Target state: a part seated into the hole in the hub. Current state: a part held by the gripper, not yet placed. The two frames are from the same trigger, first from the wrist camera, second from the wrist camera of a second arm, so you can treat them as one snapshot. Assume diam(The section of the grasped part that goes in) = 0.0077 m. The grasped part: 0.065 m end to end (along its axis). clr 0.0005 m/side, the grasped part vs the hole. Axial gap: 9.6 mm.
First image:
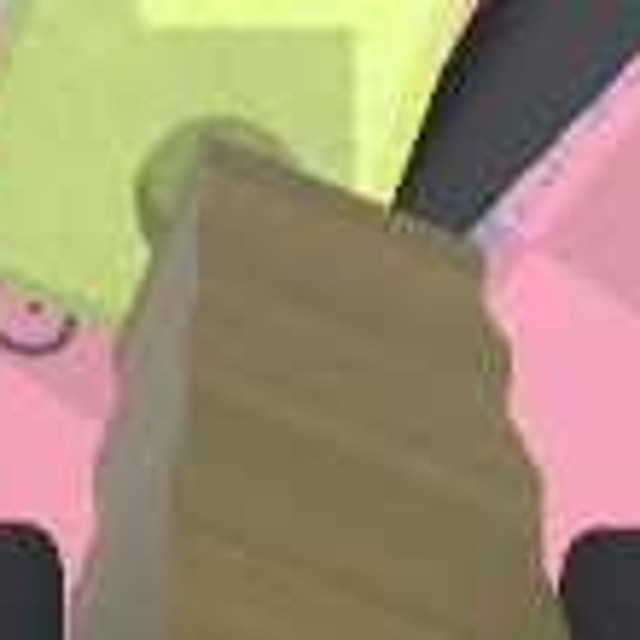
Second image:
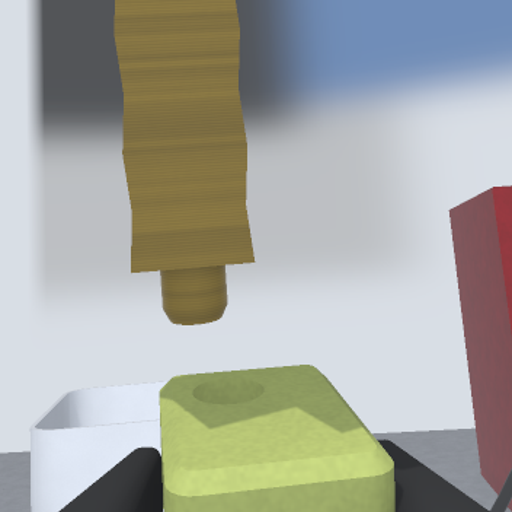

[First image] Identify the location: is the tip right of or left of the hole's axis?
right
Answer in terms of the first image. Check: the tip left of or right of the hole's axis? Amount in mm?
4.1 mm right
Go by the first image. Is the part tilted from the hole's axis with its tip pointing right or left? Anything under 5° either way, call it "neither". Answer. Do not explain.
neither
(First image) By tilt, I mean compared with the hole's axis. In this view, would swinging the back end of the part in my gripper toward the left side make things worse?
No
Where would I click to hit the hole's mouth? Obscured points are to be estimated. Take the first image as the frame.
(220, 201)
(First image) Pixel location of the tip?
(297, 250)
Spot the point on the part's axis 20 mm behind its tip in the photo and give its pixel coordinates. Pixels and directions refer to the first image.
(301, 407)
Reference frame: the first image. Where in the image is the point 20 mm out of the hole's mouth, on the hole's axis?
(196, 331)
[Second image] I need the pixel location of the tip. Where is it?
(196, 317)
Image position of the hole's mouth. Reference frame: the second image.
(228, 390)
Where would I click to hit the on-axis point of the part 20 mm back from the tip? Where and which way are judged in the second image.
(184, 148)
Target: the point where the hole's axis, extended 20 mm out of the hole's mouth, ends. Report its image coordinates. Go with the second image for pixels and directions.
(223, 227)
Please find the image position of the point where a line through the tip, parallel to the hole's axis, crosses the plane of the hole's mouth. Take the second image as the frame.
(198, 399)
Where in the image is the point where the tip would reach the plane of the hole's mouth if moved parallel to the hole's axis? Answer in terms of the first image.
(302, 193)
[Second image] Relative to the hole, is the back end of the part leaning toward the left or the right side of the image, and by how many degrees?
Toward the left side, 2 degrees
